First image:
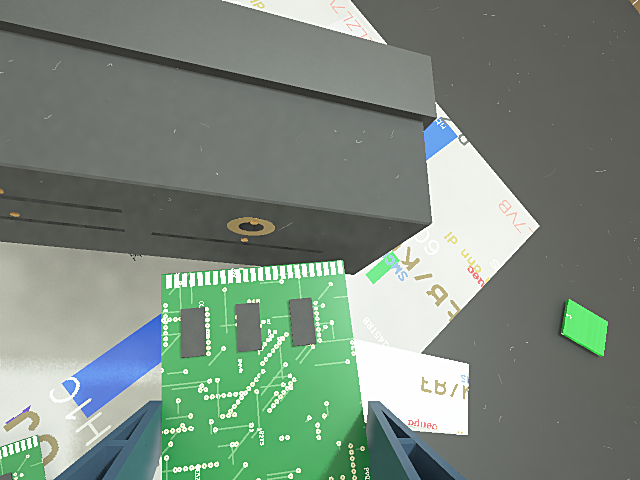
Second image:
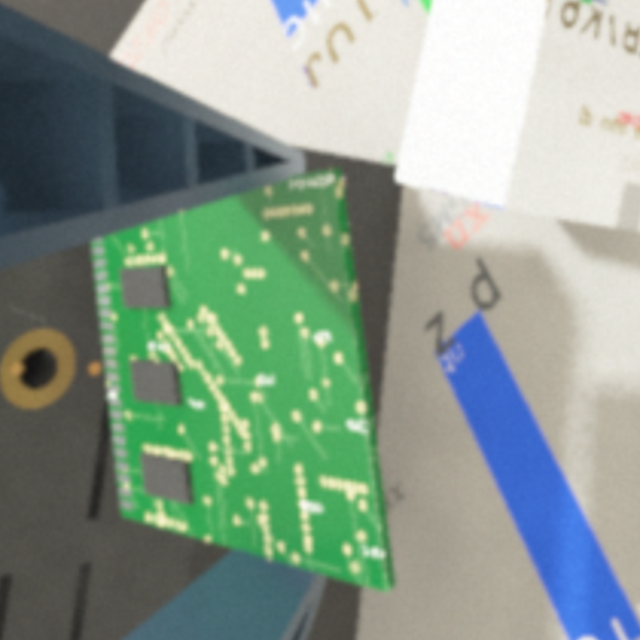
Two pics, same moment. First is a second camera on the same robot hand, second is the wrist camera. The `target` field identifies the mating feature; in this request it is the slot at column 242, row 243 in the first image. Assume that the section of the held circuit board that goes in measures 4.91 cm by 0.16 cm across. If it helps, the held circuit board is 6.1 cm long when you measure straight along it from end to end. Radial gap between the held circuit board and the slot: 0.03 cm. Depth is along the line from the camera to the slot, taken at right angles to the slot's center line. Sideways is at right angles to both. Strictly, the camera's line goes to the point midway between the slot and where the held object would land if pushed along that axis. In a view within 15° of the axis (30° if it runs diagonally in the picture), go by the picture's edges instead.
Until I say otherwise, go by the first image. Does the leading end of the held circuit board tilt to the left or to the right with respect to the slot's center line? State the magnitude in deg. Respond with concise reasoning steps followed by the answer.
Leading end at (254, 267)
50 mm back along its center line: (268, 468)
If it were straight, that would be at (244, 470)
The difference has a component of 24.0 px to the right
At about 4.24 px/mm, that's 24.0 / 4.24 = 5.7 mm
Its rear end leans asin(5.7 / 50) = 7° that way, so its leading end points to the left
Answer: Left, 7 degrees
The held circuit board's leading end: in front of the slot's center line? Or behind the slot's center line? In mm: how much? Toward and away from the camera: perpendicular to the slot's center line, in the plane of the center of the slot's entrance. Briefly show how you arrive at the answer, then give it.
The first image: leading end at (254, 267), slot at (242, 243)
The second image: leading end at (108, 358), slot at (114, 368)
Let g be the gap along the axis, d the offset away from the first image's camera, and s the offset to the right in the first image
s ≈ 3.9 mm
In the first image it looks 6.4 mm out along the axis: 0.94 g + 0.33 d - 0.01 s = 6.4
In the second image it looks -1.5 mm out along the axis: 0.5 g + 0.78 d - 0.37 s = -1.5
Solving: g = 8.9 mm, d = -5.8 mm
Answer: In front, 5.8 mm
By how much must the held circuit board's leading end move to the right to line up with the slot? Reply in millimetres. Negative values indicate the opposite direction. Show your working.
Leading end at (254, 267), slot at (242, 243)
Gap along the axis ≈ 8.8 mm
Pushed straight in, it lands at (256, 237)
Its miss has a component of 13.7 px to the right
Scale that way ≈ 3.54 px/mm
Offset = 13.7 / 3.54 = 3.9 mm
Answer: -3.9
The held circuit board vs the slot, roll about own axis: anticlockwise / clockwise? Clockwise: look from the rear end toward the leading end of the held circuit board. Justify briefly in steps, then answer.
Across its leading end, its midline runs from (163, 274) to (340, 260)
Matched to the slot, that would run from (161, 269) to (335, 266)
So it's rolled about 13° anticlockwise
Answer: Anticlockwise
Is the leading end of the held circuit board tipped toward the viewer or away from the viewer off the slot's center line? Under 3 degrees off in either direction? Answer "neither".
neither
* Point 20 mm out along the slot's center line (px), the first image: (238, 311)
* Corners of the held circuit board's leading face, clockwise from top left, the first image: (163, 273), (341, 259), (340, 261), (164, 275)
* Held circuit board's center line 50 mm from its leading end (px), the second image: (303, 371)
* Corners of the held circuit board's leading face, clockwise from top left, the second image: (87, 211), (96, 210), (129, 509), (120, 512)
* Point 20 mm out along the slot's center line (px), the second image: (176, 388)
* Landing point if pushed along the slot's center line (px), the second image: (83, 350)
